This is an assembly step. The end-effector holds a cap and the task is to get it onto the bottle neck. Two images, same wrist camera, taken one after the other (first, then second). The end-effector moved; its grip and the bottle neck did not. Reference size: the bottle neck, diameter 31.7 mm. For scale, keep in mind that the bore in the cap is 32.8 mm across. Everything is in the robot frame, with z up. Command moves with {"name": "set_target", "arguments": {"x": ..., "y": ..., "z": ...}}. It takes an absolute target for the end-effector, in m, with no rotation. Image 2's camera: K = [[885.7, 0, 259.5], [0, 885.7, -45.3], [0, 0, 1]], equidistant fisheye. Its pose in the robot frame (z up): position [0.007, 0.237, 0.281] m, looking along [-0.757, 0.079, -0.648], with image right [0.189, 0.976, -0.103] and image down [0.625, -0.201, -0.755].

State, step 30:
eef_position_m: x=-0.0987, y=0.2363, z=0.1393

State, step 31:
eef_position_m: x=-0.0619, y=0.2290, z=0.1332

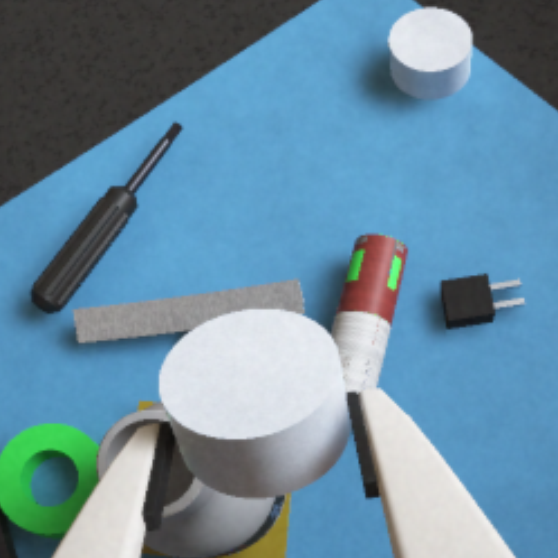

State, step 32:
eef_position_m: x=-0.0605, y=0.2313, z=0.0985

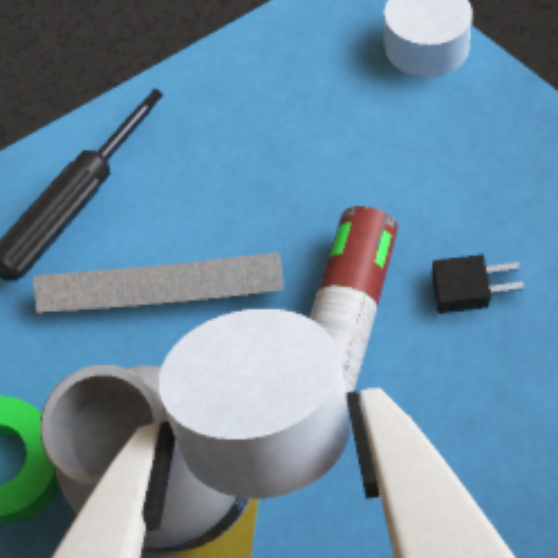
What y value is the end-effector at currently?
0.2313 m
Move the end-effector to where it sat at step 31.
{"name": "set_target", "arguments": {"x": -0.0619, "y": 0.2290, "z": 0.1332}}
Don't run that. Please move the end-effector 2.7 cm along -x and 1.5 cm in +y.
{"name": "set_target", "arguments": {"x": -0.0875, "y": 0.2463, "z": 0.0985}}
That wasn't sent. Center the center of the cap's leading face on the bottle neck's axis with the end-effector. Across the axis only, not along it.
{"name": "set_target", "arguments": {"x": -0.0727, "y": 0.1920, "z": 0.0984}}
